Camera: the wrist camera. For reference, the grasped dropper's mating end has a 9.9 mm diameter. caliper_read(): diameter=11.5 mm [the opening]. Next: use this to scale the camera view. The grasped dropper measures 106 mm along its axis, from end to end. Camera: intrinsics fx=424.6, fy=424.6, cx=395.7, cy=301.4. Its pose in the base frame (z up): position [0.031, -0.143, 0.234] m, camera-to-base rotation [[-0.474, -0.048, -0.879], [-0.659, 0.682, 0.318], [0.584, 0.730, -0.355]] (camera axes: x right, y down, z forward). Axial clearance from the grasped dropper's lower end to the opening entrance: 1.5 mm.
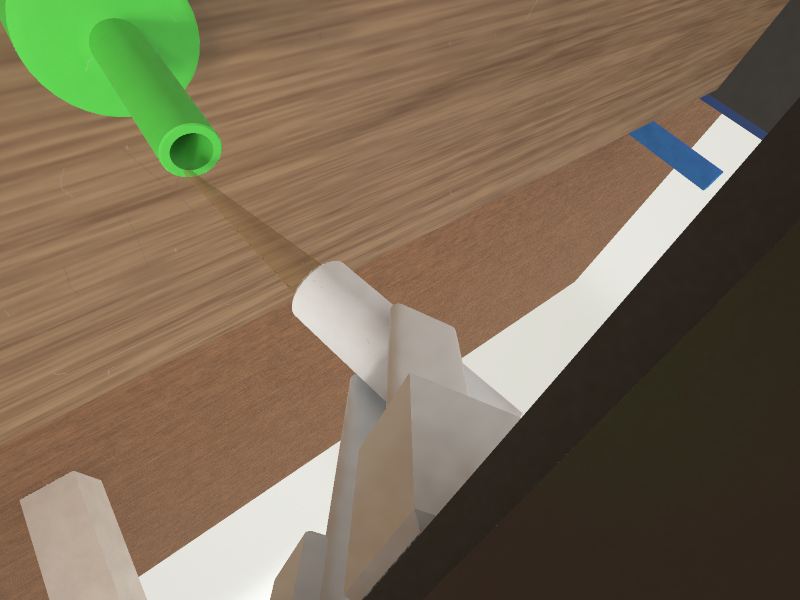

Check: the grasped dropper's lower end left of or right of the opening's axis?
left
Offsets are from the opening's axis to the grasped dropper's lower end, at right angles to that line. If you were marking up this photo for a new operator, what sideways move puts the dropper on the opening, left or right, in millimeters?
Right, 4.0 mm
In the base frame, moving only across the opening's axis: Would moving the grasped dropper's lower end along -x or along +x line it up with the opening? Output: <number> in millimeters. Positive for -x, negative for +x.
-0.6
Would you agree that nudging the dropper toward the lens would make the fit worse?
No
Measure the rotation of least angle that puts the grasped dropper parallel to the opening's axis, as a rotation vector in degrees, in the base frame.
[-10, 5, 0]
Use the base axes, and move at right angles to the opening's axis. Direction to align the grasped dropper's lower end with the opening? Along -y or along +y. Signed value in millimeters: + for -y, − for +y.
5.2
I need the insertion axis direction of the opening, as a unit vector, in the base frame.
[0.00, 0.00, -1.00]
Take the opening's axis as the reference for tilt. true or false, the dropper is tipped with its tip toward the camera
false
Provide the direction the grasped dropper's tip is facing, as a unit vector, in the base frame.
[0.08, 0.17, -0.98]
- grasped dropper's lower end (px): (186, 171)
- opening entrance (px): (192, 152)
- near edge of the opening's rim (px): (181, 135)
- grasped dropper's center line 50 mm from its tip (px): (306, 277)
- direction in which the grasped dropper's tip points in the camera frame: [-0.73, -0.60, 0.34]
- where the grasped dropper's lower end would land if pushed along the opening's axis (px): (184, 167)
